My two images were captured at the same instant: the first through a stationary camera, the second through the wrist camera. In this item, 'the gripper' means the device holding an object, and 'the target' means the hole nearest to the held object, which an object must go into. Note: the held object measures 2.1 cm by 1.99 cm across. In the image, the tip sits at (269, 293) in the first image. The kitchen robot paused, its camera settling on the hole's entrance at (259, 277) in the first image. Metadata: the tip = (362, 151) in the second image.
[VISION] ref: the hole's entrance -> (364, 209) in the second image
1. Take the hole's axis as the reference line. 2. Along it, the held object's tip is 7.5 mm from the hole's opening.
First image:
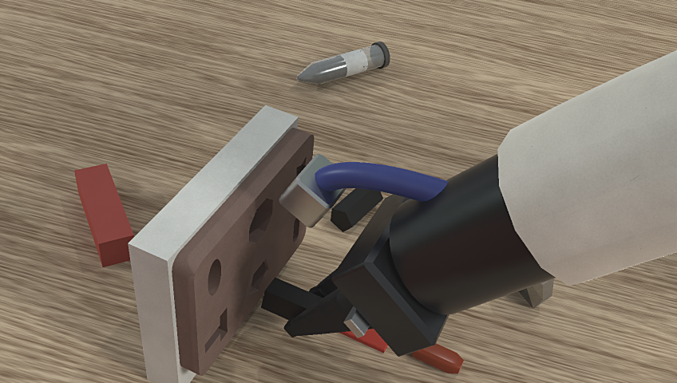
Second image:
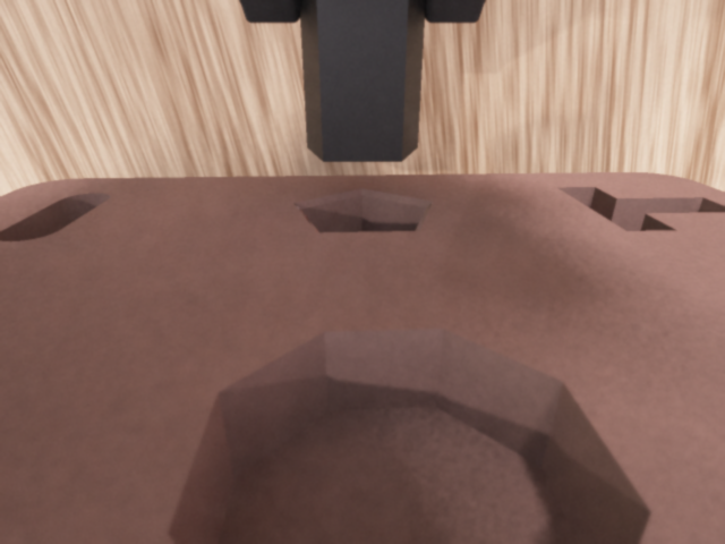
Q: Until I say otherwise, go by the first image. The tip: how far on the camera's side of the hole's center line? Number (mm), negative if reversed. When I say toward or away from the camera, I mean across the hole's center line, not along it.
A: -8.5
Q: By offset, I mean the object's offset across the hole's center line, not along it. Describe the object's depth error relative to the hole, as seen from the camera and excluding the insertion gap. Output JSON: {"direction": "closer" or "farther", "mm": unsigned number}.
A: {"direction": "farther", "mm": 8.5}
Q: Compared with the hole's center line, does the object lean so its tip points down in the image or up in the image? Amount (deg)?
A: 0 degrees
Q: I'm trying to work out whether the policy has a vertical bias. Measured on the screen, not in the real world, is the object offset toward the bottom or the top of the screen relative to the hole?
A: Bottom
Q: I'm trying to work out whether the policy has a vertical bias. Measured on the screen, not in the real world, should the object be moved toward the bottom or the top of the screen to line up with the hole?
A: Top
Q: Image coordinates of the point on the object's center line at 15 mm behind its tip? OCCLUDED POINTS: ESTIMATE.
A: (290, 302)
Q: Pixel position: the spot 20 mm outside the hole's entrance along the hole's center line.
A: (287, 289)
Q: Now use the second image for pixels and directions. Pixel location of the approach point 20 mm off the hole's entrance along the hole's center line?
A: (365, 79)
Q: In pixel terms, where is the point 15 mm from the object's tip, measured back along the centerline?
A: (362, 59)
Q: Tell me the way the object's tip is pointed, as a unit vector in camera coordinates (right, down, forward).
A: [0.00, 0.90, 0.44]
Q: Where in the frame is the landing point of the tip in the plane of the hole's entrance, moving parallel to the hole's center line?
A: (362, 191)
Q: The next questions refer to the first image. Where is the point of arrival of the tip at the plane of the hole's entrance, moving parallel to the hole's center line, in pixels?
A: (258, 288)
